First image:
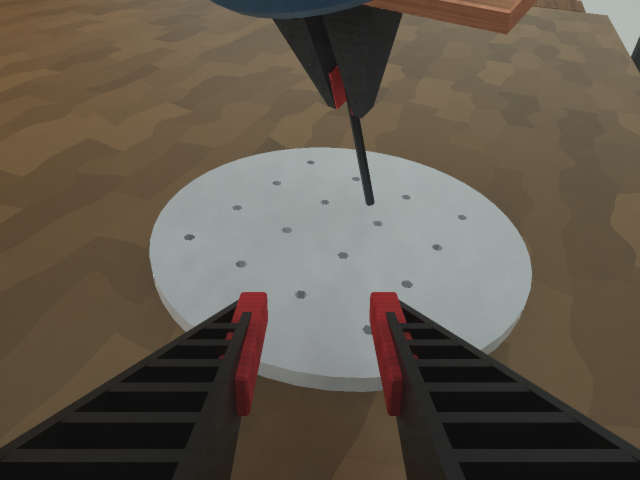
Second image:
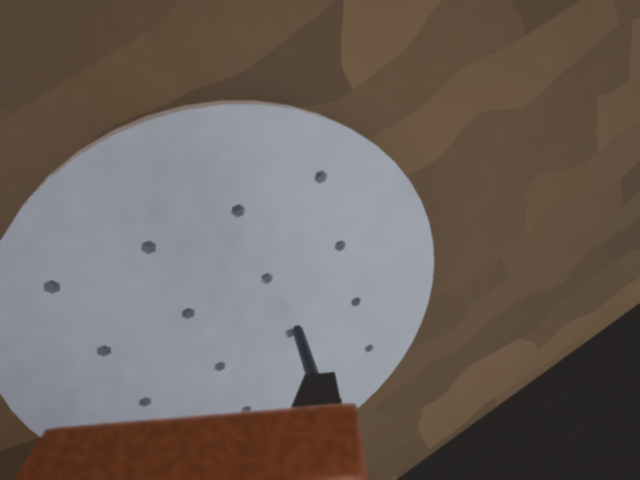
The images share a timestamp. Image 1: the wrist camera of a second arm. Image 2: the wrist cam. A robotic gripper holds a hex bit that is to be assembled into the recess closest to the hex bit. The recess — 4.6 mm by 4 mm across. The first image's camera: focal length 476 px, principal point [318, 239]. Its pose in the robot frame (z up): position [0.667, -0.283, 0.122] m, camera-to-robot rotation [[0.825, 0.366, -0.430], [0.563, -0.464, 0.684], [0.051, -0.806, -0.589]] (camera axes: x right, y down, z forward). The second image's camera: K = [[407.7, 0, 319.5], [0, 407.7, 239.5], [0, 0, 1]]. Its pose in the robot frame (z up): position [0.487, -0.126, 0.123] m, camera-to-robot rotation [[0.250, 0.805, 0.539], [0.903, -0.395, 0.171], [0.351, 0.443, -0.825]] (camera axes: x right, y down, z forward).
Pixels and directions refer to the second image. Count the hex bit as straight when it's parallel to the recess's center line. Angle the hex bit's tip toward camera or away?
toward
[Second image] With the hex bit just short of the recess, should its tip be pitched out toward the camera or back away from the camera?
Out toward the camera
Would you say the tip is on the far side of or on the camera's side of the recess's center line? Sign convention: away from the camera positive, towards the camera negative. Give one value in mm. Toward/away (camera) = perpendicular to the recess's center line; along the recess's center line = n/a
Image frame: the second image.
-6
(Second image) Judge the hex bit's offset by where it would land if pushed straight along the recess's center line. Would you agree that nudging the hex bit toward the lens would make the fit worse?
Yes
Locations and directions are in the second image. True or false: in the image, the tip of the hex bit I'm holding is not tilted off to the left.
True
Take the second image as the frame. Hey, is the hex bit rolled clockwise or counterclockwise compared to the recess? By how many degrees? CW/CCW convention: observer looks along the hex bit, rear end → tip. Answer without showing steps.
6.4° clockwise
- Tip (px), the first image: [370, 204]
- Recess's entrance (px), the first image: [377, 223]
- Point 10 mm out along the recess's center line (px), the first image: [380, 203]
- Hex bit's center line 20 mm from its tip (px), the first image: [362, 161]
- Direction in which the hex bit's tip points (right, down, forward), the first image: [0.21, 0.84, 0.50]
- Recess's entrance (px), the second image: [290, 333]
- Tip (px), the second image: [297, 329]
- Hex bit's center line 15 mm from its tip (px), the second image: [304, 349]
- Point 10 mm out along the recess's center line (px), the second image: [298, 350]
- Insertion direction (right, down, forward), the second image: [-0.35, -0.44, 0.83]
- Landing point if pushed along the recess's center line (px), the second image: [292, 319]
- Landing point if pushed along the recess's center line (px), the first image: [368, 215]
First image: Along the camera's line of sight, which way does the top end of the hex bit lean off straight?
Away from the camera
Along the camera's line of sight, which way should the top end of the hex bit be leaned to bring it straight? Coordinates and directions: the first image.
Toward the camera
